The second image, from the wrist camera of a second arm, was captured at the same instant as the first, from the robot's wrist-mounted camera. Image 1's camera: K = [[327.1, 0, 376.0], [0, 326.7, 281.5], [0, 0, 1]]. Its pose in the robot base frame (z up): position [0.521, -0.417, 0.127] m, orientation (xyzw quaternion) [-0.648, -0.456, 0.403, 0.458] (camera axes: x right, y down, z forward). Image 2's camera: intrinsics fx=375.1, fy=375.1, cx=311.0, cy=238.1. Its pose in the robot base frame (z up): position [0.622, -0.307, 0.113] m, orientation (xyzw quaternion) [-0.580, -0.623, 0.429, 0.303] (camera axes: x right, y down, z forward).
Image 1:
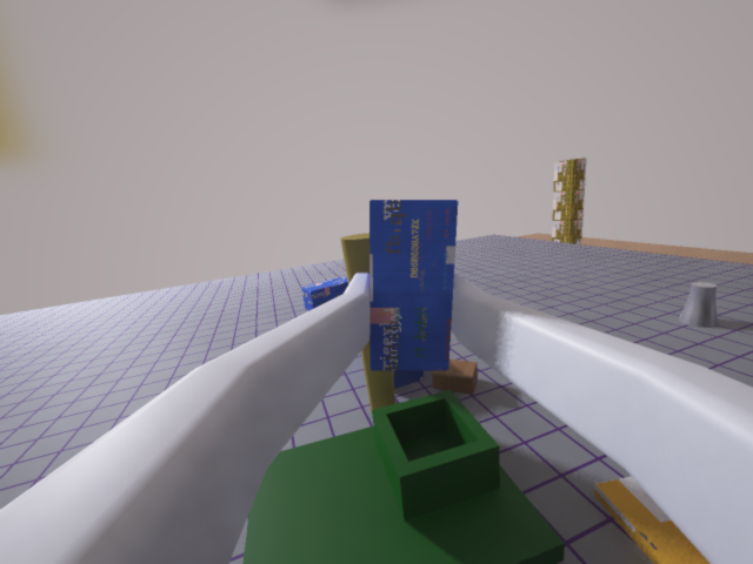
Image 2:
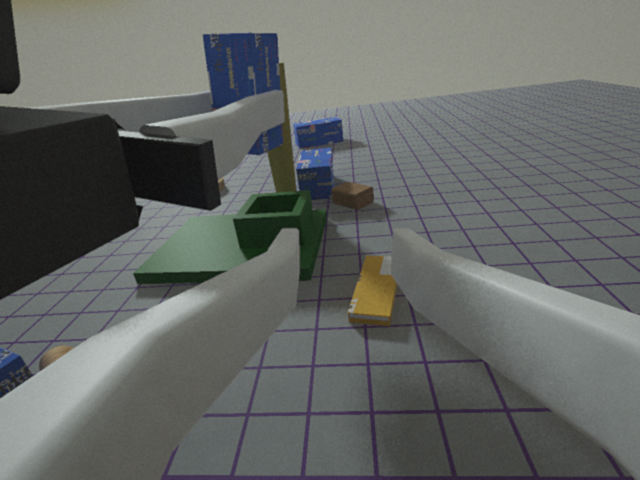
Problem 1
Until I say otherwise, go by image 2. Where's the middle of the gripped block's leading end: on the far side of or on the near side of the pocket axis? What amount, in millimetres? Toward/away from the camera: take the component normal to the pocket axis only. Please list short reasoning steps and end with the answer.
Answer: Image 2: tip at [251, 147], pocket at [273, 203]
Image 1: tip at [406, 353], pocket at [428, 426]
Let g be the gap along the axis, d the offset away from image 2's camera, and s the offset to the right in image 2
s ≈ -7.1 mm
In image 2 it looks 34.8 mm out along the axis: 0.94 g + 0.35 d + 0.01 s = 34.8
In image 1 it looks -6.9 mm across the axis (right is positive): -0.63 d + 0.78 s = -6.9
Solving: g = 36.3 mm, d = 2.2 mm
Answer: Far side, 2.2 mm

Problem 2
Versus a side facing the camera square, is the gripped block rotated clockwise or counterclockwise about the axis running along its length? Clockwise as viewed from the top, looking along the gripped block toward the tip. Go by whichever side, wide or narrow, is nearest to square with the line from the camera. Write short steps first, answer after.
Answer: Across its tip, its midline runs from [232, 145] to [271, 149]
Square to the camera, that would run from [228, 148] to [274, 146]
So it's rolled about 33° clockwise
Answer: Clockwise

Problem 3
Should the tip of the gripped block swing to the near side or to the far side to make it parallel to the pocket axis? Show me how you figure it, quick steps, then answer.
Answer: If it were straight, the gripped block would be seen about 78° from end-on
It's seen about 76° from end-on
Its top leans 78 - 76 = 2° to the near side, so its tip points to the far side
Answer: Near side

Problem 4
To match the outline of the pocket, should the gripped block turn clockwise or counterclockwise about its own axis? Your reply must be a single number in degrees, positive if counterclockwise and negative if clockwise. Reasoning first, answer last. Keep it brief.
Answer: Across its tip, its midline runs from [232, 145] to [271, 149]
Matched to the pocket, that would run from [229, 147] to [273, 148]
So it's rolled about 15° clockwise
Answer: 15

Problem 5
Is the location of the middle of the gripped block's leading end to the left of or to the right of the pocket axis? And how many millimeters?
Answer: Left, 7.1 mm

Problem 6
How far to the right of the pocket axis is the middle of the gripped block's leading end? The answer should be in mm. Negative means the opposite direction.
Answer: -7.1

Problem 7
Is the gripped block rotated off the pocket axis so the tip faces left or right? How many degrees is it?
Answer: Left, 6°
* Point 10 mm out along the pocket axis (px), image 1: [427, 406]
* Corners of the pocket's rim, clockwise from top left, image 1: [385, 414], [444, 398], [479, 440], [408, 461]
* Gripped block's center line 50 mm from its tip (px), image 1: [408, 227]
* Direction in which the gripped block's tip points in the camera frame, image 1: [0.00, 0.97, 0.23]
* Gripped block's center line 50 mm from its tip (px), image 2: [242, 53]
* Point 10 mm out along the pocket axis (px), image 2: [271, 188]
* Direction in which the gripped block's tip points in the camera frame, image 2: [0.01, 0.88, 0.47]
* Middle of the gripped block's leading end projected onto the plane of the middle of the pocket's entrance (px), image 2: [262, 204]
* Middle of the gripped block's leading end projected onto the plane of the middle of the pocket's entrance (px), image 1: [412, 430]

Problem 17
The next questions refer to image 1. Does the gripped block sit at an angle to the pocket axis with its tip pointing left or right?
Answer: Left

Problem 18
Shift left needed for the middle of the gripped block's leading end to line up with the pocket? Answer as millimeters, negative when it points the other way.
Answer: -7.0

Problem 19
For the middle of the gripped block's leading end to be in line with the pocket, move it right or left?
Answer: Right
